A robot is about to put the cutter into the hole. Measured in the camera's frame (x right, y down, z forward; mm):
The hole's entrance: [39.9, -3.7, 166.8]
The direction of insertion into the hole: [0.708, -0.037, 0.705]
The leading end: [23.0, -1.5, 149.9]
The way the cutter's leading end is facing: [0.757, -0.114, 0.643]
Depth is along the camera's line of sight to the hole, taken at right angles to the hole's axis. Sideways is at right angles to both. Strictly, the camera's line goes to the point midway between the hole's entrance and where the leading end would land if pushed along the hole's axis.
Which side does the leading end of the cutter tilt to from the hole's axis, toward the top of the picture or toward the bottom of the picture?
up
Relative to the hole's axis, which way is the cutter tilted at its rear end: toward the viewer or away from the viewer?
away
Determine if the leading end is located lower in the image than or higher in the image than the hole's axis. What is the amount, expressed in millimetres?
lower, 1.3 mm
